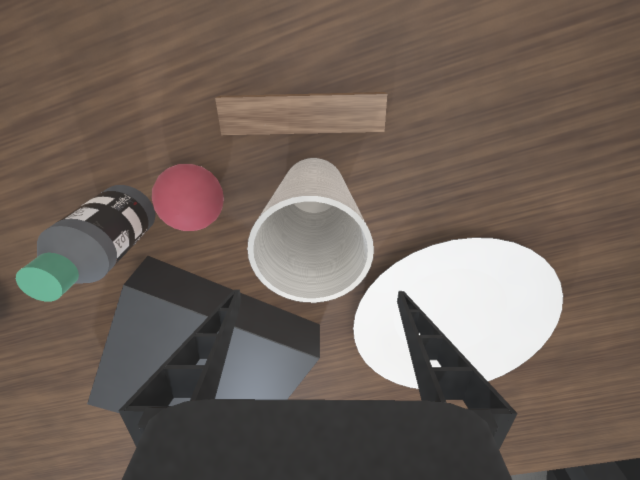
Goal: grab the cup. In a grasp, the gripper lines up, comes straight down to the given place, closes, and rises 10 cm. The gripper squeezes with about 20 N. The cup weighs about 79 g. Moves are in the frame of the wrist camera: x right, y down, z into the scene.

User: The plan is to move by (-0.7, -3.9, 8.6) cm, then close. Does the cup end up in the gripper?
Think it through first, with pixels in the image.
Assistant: Open fingertips: (259, 221) and (360, 222)
Their height above the table: 7.2 cm
Way in: a finger hits the cup at (370, 248).
Answer: No
